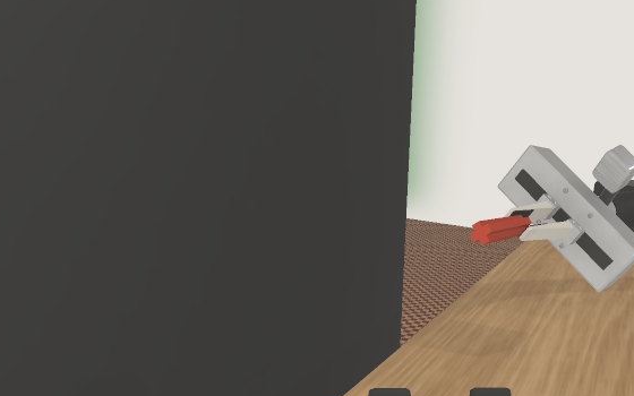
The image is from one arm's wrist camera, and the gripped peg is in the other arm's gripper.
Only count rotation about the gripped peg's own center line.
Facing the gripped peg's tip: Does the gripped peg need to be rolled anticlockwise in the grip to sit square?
yes
